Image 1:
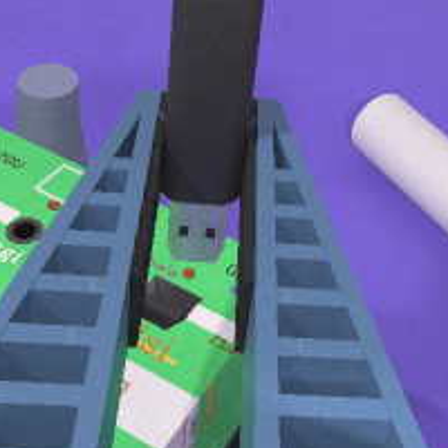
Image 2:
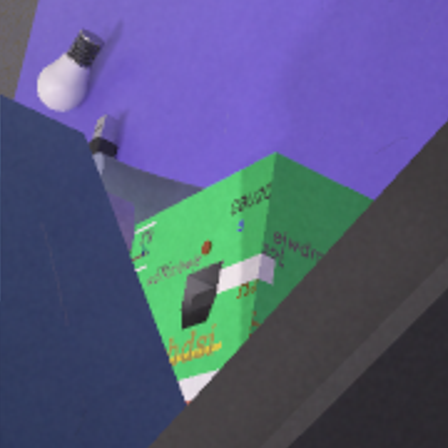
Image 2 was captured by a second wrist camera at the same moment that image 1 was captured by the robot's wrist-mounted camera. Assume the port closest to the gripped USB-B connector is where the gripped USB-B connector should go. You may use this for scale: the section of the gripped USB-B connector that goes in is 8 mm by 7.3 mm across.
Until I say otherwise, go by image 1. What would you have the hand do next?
Turn the gripped USB-B connector 29 degrees clockwise, as seen from its tail end. Move the gripped USB-B connector 3.8 mm left and 2.3 mm away from the camera. Then slide it straight in.
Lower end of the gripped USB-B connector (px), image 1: (195, 243)
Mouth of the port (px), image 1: (163, 303)
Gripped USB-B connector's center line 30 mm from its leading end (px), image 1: (212, 65)
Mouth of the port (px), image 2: (199, 296)
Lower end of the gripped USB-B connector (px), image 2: (119, 246)
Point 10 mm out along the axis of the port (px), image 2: (134, 268)
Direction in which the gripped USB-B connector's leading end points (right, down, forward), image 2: [0.85, 0.44, 0.29]
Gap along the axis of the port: 14.8 mm
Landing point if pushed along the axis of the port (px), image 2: (218, 289)
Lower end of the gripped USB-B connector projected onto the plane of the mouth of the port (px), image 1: (188, 317)
